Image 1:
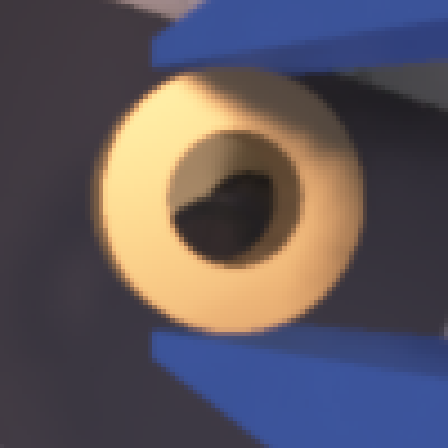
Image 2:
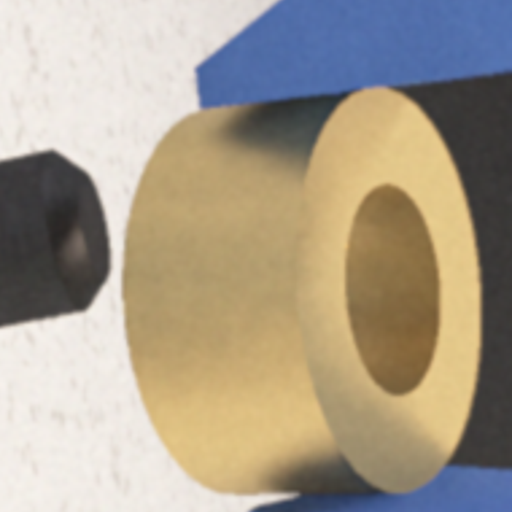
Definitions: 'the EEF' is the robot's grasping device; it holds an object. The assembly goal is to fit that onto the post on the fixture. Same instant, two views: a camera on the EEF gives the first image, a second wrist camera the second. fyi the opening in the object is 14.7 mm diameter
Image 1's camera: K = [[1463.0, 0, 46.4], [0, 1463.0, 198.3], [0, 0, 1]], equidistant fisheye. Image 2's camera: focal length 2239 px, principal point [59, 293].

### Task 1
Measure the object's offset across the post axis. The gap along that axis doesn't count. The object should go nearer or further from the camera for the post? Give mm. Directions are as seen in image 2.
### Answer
Further, 2.4 mm.
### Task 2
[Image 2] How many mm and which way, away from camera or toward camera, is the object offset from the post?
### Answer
2.4 mm toward the camera.
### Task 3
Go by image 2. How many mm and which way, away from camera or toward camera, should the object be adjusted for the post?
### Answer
2.4 mm away from the camera.
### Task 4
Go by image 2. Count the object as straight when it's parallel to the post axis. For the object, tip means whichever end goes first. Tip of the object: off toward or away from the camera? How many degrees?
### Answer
Away, 20.1°
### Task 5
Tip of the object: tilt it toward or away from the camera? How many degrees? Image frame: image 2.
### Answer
Toward, 20.1°
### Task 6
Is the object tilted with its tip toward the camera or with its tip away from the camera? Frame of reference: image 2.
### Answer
It's tilted 20.1° with its tip away from the camera.
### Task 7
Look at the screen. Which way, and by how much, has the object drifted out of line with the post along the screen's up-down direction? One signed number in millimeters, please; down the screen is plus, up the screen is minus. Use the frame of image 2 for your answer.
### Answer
+7.4 mm
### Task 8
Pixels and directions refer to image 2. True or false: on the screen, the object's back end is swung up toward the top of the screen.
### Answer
False
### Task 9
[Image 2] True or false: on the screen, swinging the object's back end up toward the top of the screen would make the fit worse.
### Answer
False
